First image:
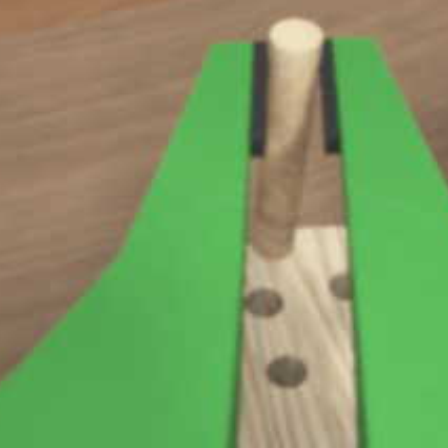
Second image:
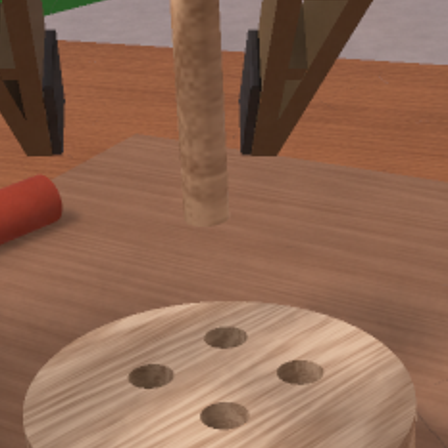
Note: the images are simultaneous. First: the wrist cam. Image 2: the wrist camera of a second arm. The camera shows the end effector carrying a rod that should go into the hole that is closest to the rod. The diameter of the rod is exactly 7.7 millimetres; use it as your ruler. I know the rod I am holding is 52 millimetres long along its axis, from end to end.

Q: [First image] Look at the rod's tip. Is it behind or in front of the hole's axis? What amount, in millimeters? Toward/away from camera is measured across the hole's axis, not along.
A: In front, 2.4 mm

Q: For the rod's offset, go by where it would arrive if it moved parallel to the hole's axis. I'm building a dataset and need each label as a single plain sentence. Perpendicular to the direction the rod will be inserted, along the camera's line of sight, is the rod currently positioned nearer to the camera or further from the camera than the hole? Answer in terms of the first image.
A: It is positioned nearer to the camera.

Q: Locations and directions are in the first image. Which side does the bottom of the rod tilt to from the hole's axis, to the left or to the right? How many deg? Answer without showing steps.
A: 0.0 deg
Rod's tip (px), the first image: [272, 245]
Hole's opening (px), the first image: [264, 302]
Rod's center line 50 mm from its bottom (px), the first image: [295, 44]
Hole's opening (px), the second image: [225, 337]
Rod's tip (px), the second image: [206, 217]
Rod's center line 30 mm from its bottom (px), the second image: [197, 46]
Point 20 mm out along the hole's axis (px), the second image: [220, 236]
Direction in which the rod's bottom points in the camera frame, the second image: [0.07, 0.91, 0.41]
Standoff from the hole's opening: 24.2 mm
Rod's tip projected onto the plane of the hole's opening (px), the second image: [213, 340]
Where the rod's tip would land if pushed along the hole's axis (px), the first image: [263, 311]

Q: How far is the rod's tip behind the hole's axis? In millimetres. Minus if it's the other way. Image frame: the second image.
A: -1.0

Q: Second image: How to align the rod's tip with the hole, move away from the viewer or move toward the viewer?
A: Away

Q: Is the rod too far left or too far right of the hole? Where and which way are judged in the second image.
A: left
